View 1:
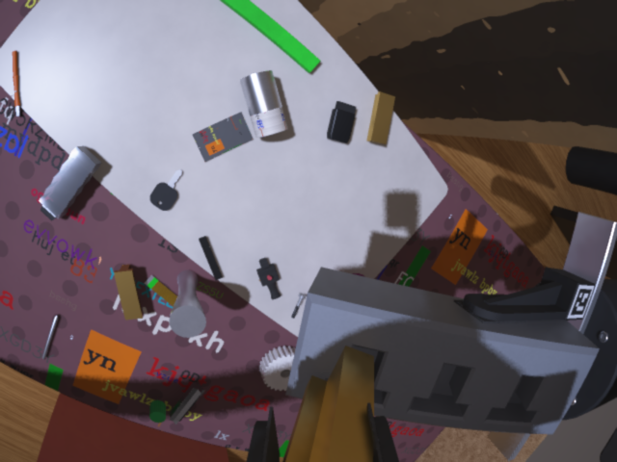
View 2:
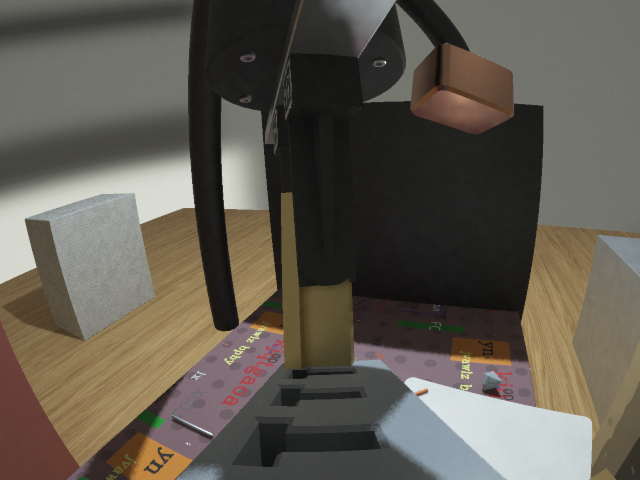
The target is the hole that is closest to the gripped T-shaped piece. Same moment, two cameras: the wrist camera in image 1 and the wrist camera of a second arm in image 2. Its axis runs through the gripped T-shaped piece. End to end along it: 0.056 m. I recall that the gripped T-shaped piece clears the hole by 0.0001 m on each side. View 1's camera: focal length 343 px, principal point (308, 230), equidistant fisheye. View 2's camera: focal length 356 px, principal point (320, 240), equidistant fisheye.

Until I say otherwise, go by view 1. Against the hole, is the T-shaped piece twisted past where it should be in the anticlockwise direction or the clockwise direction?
clockwise

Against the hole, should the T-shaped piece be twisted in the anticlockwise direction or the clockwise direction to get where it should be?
anticlockwise

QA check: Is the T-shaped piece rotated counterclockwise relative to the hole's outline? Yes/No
No

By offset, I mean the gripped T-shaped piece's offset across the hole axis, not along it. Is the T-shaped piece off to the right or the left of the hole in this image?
The left

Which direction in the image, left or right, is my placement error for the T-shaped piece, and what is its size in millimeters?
Left, 4.6 mm

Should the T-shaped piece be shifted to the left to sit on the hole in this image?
No

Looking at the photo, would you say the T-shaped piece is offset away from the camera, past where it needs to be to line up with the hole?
No

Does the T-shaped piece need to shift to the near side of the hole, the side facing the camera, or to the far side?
far

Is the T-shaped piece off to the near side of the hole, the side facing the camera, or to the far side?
near
